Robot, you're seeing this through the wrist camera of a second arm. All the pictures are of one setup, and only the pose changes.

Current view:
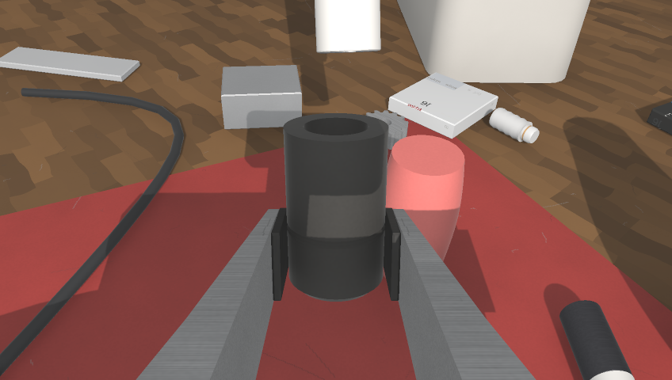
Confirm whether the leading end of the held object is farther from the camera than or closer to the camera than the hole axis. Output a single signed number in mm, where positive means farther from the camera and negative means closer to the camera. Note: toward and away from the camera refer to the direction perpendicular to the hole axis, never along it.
-0.3
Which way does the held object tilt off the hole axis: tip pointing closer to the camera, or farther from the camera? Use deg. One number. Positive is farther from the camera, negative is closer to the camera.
-9
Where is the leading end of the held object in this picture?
[348, 52]
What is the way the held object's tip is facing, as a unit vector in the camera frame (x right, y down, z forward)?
[0.03, 0.97, 0.24]

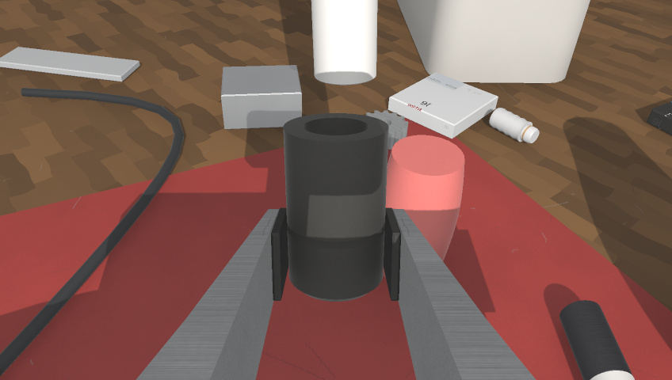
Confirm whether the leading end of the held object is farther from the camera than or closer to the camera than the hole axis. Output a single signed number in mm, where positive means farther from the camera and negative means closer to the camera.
1.6
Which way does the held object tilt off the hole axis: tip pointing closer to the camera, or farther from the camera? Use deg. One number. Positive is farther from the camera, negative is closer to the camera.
7
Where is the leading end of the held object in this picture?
[345, 76]
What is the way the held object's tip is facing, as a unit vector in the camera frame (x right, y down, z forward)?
[0.02, 0.87, 0.49]

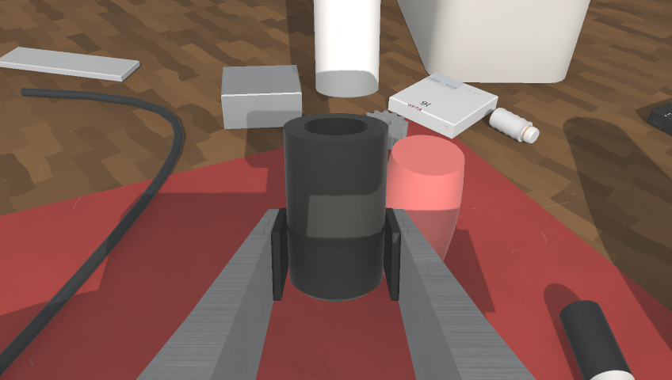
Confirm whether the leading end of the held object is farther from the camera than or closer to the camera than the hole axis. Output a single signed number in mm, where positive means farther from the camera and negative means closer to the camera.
-0.3
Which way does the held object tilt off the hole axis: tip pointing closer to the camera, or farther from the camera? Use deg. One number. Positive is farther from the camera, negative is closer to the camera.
4
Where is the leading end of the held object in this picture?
[347, 89]
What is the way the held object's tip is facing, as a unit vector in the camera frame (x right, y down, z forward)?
[0.01, 0.90, 0.44]

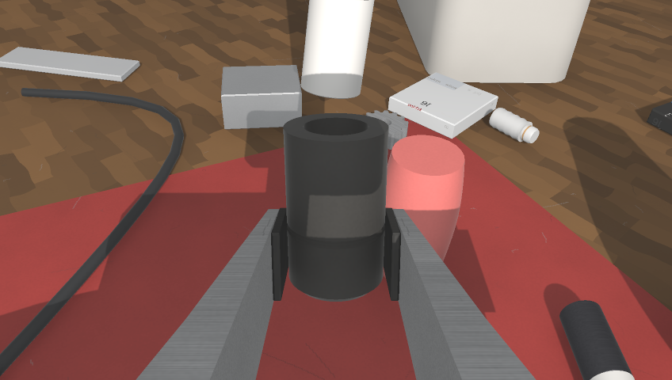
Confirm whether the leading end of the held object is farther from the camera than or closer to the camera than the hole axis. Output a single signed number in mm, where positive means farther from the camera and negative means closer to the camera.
4.8
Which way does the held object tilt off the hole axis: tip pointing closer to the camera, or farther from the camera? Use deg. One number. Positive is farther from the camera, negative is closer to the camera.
4
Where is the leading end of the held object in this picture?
[330, 90]
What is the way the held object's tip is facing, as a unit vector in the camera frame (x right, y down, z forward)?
[-0.13, 0.89, 0.44]

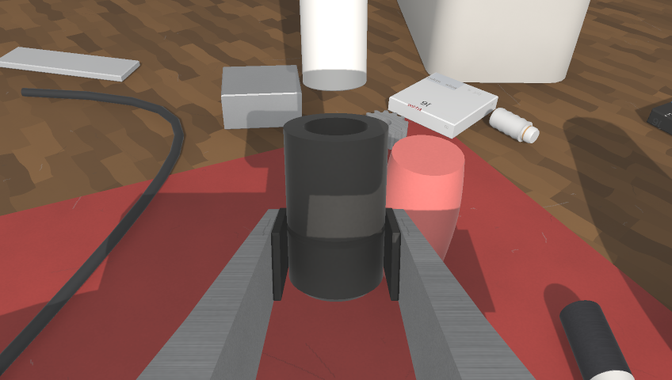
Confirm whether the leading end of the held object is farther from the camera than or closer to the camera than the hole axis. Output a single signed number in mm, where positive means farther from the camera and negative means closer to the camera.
-1.9
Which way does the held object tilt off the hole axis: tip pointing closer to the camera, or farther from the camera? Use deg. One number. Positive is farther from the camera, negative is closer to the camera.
4
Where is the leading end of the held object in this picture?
[334, 83]
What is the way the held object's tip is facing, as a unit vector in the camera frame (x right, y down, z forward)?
[0.01, 0.89, 0.45]

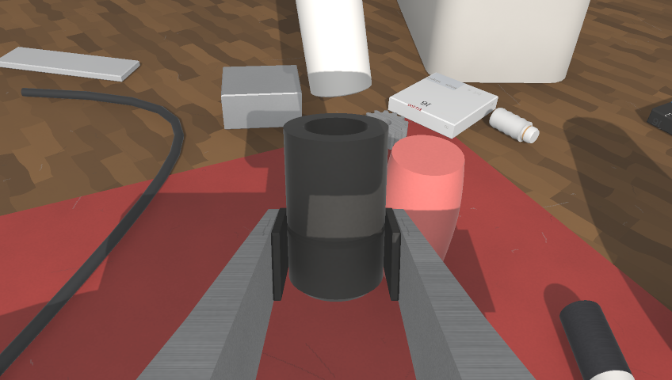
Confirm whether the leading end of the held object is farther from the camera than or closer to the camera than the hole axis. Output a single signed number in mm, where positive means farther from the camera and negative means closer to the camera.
1.0
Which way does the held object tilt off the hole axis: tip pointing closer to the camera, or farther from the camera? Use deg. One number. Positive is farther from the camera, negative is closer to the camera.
2
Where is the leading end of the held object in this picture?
[341, 89]
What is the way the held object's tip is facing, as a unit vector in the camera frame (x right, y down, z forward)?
[0.14, 0.90, 0.40]
